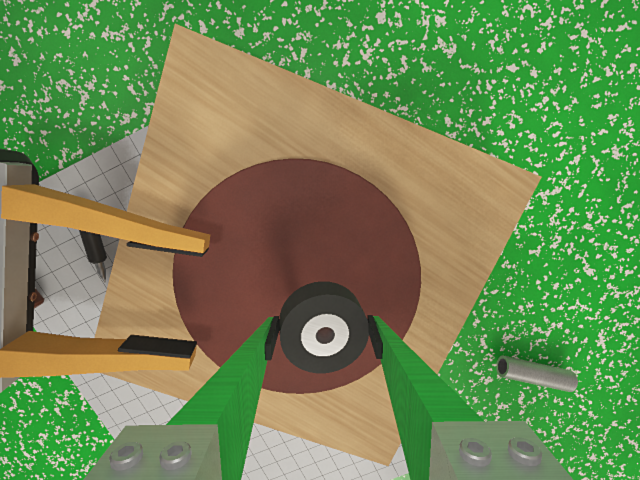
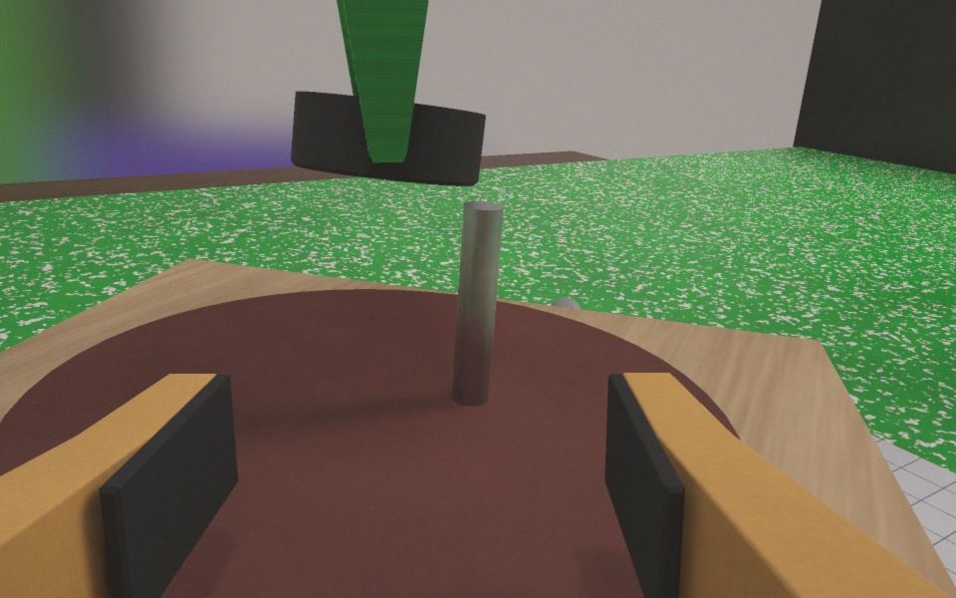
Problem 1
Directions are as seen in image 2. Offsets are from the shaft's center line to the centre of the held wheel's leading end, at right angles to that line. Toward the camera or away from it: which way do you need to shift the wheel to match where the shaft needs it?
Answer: Toward
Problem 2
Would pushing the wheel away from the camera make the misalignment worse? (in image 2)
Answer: Yes
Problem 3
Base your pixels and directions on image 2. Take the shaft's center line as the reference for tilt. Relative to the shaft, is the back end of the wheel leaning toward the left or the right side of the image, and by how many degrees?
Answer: Toward the right side, 3 degrees
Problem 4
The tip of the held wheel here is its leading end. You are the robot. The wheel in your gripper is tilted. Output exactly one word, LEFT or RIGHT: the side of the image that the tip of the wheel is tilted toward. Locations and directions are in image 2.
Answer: LEFT
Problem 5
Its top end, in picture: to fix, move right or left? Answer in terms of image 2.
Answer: left
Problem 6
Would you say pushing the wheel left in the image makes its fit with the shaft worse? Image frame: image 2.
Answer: Yes
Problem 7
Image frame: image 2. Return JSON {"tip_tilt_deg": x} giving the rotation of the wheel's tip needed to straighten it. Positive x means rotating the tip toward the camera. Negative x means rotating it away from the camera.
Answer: {"tip_tilt_deg": -8}
